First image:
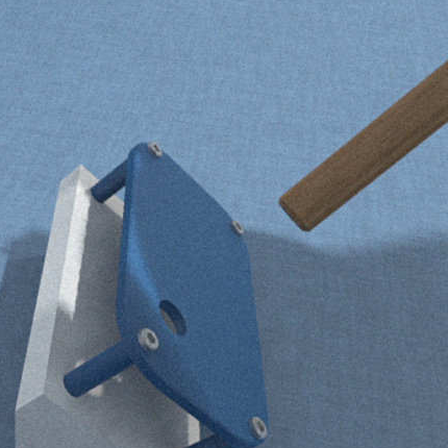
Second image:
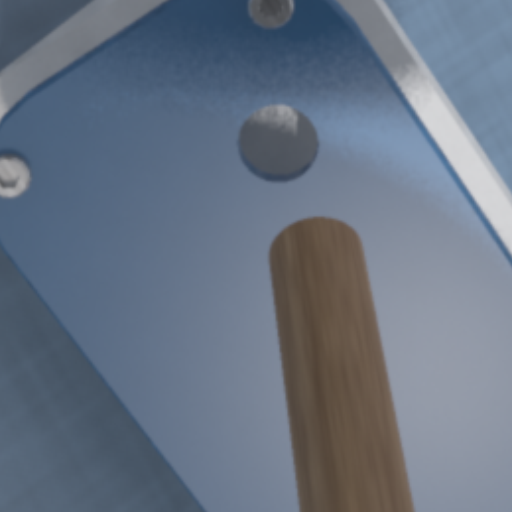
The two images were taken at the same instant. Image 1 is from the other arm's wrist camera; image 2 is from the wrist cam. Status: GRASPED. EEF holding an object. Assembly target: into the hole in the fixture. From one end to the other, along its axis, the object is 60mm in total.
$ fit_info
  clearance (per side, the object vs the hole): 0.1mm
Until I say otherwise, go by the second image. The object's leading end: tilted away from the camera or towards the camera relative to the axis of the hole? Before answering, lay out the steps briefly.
Leading end at (315, 248)
20 mm back along its center line: (343, 425)
If it were straight, that would be at (310, 348)
The difference has a component of 81.4 px away from the camera
At about 12.99 px/mm, that's 81.4 / 12.99 = 6.3 mm
Its back end leans asin(6.3 / 20) = 18° that way, so its leading end points towards the camera
Final answer: towards
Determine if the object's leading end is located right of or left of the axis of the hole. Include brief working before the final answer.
Leading end at (315, 248), hole at (278, 144)
Gap along the axis ≈ 28.8 mm
Pushed straight in, it lands at (320, 145)
Its miss has a component of 42.0 px right
Scale that way ≈ 10.26 px/mm
Offset = 42.0 / 10.26 = 4.1 mm
Final answer: right
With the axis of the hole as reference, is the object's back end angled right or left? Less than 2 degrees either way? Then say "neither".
right
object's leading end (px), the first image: (290, 217)
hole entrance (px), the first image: (172, 317)
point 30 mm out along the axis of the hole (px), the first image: (310, 233)
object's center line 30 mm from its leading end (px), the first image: (444, 93)
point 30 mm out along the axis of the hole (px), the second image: (263, 252)
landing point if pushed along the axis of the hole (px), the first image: (161, 299)
